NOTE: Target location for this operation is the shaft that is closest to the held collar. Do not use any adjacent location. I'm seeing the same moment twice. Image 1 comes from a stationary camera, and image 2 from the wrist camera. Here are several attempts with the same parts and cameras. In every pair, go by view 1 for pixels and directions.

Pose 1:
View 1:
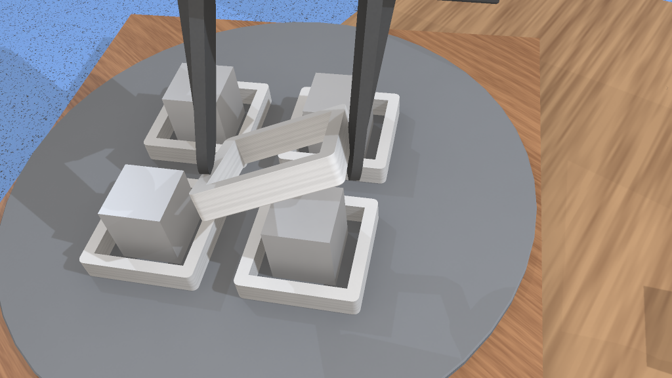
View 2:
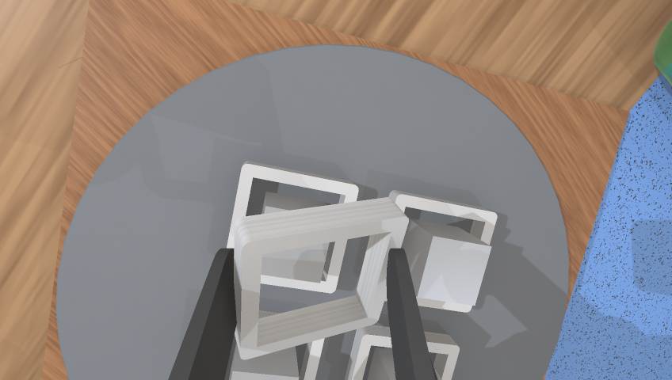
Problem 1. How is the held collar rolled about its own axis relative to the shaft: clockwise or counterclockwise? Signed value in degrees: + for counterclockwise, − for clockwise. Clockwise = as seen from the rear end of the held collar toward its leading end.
11
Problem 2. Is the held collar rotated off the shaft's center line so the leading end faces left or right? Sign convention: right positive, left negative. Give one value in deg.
10
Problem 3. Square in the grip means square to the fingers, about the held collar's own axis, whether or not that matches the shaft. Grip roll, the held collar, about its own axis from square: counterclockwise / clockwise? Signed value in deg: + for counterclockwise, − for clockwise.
-9
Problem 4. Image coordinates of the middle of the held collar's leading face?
(283, 171)
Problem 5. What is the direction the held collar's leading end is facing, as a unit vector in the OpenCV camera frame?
[0.32, 0.86, 0.39]

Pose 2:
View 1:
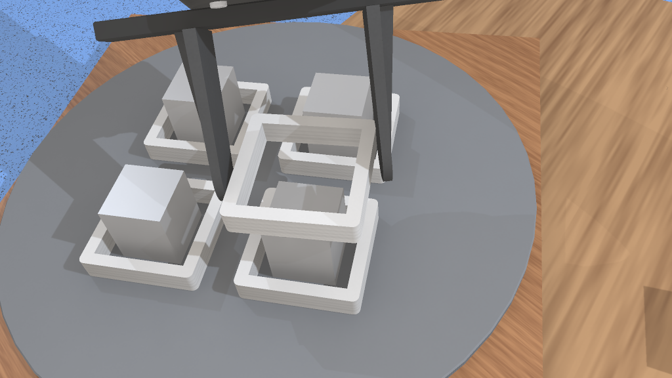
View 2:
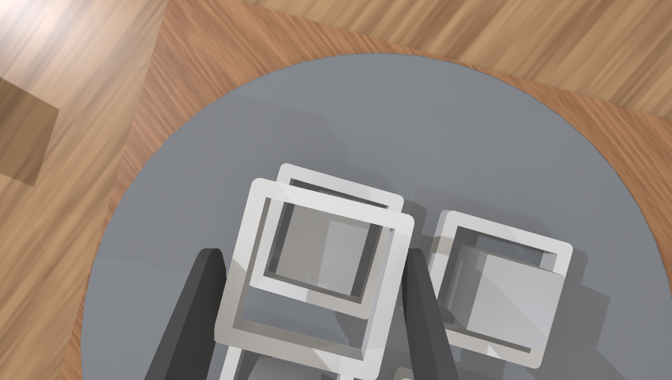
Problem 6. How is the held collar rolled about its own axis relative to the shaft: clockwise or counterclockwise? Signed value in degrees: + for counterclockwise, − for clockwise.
2
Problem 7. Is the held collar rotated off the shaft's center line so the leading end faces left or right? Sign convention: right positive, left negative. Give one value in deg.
1
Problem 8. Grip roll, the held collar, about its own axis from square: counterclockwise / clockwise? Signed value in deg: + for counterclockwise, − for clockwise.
-14
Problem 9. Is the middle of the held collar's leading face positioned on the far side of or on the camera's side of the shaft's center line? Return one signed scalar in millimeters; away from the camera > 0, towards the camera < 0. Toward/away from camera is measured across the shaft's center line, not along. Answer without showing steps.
6.3
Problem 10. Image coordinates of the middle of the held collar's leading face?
(304, 182)
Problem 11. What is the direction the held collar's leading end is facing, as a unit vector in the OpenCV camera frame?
[0.09, 0.61, 0.79]

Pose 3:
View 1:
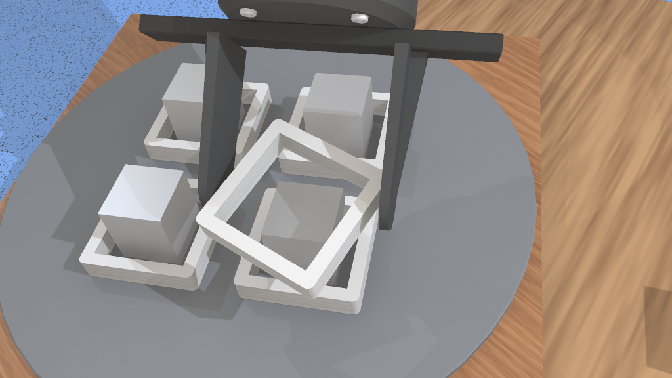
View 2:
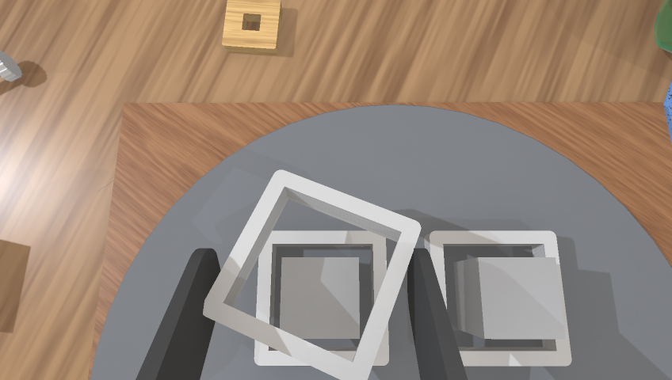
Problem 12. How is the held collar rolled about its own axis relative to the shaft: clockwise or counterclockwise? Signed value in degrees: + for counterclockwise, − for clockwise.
-23
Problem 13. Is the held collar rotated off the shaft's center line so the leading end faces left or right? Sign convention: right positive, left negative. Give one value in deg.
4
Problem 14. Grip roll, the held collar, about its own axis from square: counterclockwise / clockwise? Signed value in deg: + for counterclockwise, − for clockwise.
-23
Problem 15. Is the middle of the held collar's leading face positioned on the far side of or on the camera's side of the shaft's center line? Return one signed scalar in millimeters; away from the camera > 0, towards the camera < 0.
-6.3
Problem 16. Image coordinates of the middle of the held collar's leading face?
(296, 210)
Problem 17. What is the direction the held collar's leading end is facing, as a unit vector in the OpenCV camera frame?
[0.11, 0.48, 0.87]

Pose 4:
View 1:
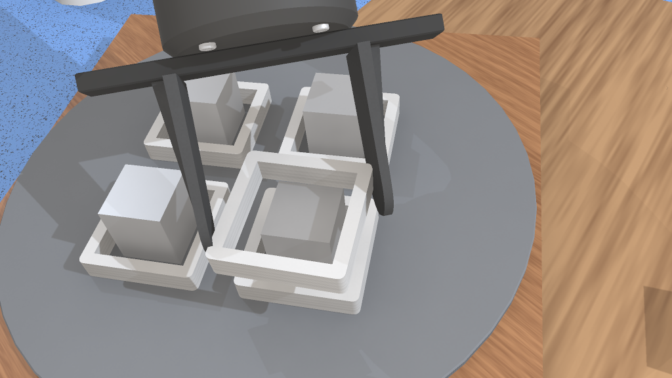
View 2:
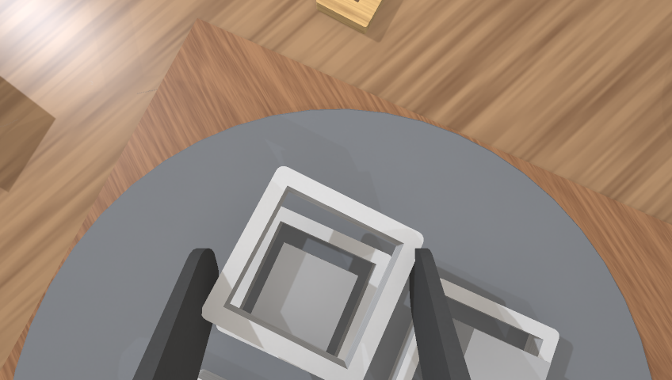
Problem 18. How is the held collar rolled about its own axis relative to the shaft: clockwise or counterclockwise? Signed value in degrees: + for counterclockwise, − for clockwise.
-2
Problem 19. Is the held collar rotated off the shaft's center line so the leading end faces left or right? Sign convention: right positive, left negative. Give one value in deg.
2
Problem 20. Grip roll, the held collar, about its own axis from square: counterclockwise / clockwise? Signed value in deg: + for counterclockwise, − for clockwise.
-26
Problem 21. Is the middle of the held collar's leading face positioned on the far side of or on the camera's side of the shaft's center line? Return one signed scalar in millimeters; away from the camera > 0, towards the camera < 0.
-6.9
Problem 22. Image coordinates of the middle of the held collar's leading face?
(296, 225)
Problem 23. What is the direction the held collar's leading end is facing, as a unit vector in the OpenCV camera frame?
[0.10, 0.61, 0.78]

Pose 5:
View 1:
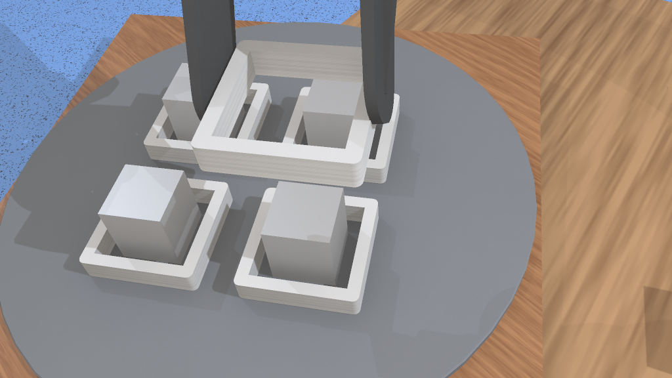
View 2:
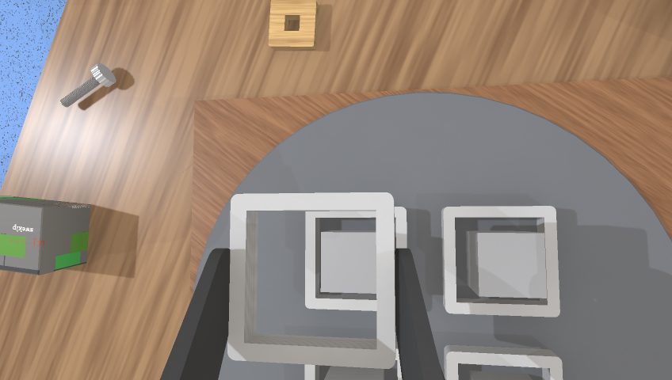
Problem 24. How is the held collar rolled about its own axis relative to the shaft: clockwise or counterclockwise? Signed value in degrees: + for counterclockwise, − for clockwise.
0
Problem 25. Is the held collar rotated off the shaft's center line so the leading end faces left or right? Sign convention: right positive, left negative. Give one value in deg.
0
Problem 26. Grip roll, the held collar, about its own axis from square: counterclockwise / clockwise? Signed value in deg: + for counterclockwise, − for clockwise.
0
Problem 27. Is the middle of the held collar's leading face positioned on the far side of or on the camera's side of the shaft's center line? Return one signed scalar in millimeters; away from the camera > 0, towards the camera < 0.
-3.0
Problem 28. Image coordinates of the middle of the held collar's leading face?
(298, 120)
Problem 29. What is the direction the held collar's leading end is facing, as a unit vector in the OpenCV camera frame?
[0.08, 0.63, 0.77]
